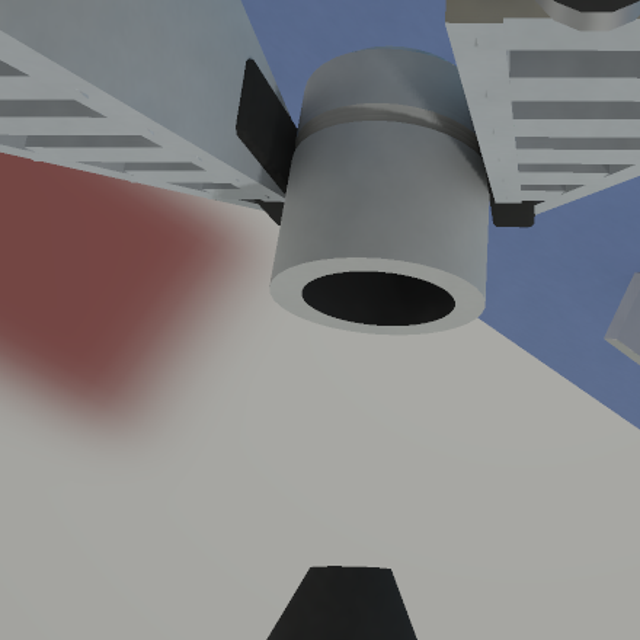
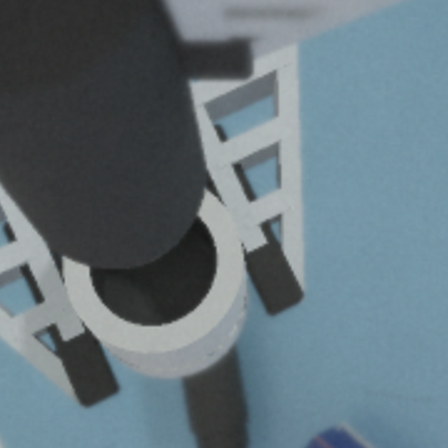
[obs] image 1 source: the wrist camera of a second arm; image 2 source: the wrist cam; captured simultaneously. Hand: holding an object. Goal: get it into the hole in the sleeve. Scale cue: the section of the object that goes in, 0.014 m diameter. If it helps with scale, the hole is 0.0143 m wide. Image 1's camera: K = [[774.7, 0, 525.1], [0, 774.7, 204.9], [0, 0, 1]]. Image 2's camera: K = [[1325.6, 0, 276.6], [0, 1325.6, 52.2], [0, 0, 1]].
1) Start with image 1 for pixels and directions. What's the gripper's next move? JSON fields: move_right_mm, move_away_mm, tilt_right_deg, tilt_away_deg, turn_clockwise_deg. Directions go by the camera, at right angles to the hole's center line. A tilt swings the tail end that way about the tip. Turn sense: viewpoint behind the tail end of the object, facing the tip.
{"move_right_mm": 0.0, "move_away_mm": 0.0, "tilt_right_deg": 0, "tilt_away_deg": 0, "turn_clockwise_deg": 0}
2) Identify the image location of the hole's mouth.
(379, 301)
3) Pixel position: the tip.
(350, 568)
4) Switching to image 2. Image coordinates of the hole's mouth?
(153, 261)
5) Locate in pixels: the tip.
(130, 211)
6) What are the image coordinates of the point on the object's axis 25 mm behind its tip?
(94, 133)
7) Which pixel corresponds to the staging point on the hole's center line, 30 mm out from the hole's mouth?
(121, 192)
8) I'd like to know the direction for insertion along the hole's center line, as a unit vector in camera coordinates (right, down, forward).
[0.01, 0.35, 0.94]
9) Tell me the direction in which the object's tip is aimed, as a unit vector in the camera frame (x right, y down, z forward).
[0.01, 0.35, 0.94]
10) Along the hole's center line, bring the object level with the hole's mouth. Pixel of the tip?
(153, 261)
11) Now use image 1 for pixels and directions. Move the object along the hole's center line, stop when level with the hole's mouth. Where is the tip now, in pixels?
(379, 301)
